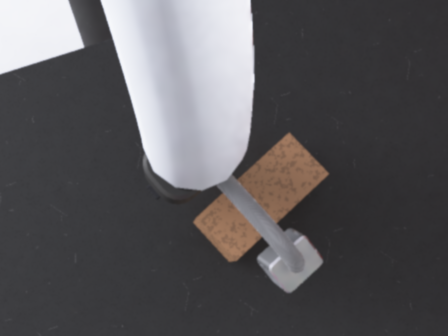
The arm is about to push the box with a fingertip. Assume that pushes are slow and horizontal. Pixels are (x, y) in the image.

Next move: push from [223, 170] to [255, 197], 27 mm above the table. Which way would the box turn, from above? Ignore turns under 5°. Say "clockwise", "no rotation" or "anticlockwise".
no rotation
